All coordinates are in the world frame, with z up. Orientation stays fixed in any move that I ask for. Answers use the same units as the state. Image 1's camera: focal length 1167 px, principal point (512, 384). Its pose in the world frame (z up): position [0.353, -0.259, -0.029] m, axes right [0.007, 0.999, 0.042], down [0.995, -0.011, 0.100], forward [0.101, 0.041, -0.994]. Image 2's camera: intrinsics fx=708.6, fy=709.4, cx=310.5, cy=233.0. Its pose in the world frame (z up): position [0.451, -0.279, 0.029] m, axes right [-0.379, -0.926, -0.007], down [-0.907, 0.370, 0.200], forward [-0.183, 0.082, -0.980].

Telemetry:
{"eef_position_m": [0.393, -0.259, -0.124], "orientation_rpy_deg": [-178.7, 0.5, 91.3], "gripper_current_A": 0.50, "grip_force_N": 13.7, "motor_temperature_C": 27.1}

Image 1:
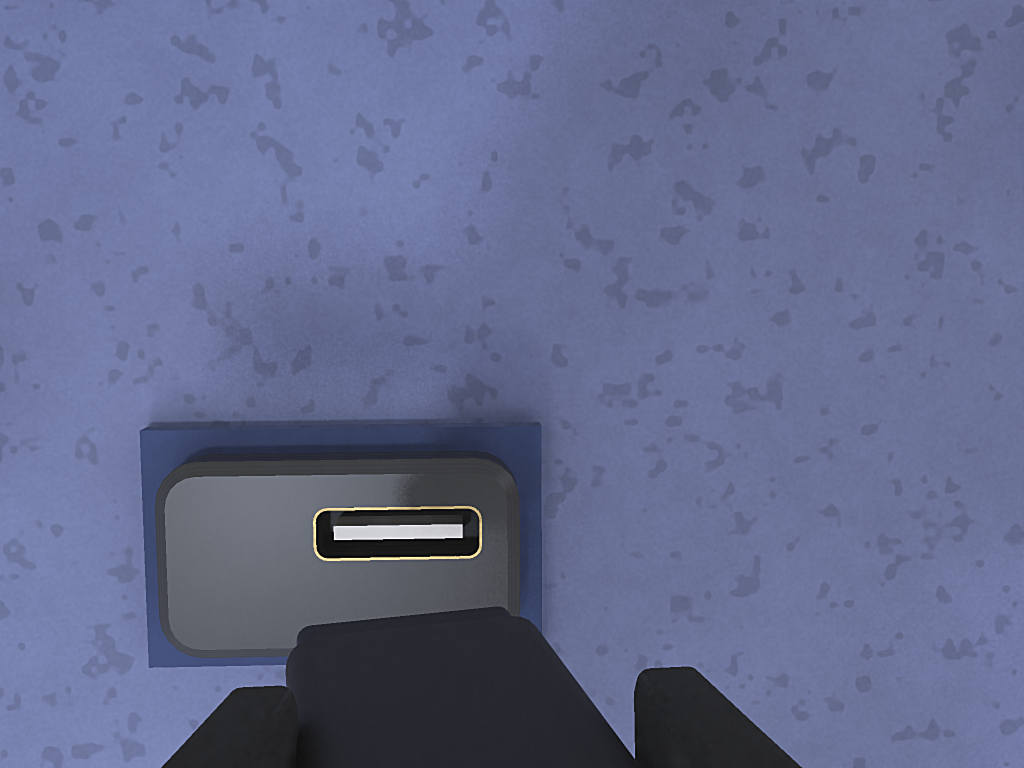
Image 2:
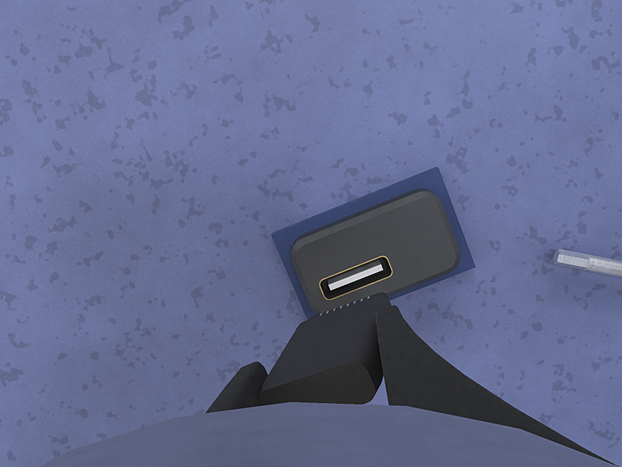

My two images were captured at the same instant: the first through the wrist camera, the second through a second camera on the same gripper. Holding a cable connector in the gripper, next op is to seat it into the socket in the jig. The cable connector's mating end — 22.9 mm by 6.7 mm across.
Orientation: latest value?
[-178.7, 0.5, 91.3]
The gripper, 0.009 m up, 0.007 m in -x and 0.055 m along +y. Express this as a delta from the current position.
[-0.007, 0.055, 0.009]
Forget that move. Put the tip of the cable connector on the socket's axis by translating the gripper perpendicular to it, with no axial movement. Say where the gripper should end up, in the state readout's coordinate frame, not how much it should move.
[0.391, -0.262, -0.124]
